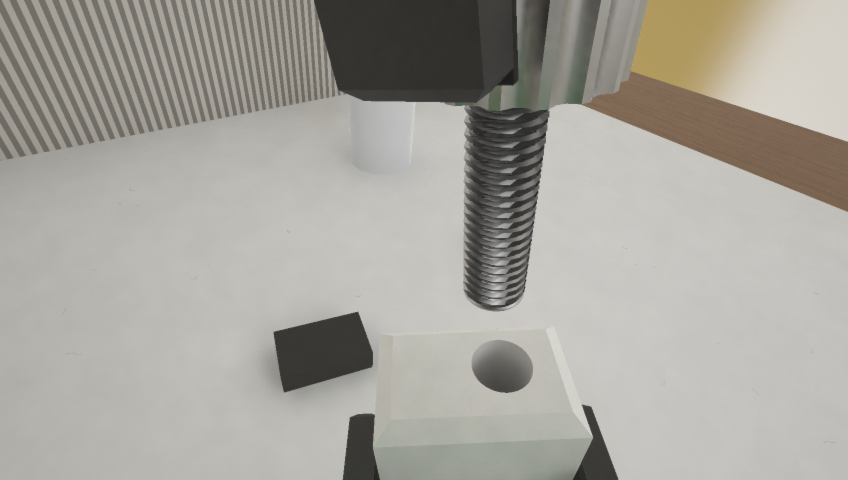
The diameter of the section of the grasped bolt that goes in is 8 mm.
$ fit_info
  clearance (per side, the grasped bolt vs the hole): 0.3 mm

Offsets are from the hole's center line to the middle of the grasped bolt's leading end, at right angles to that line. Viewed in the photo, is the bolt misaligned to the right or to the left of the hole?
Left
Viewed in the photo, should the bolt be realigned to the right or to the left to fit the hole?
Right
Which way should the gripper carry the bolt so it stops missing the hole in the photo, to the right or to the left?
It should carry it to the right.
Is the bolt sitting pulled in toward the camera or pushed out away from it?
Pushed out away from the camera, 2.5 mm.
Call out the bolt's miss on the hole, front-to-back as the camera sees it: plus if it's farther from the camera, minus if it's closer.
+2.5 mm
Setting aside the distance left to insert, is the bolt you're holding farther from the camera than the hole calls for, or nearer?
Farther
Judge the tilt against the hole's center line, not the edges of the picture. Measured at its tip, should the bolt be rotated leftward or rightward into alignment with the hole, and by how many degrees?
Leftward, 2°
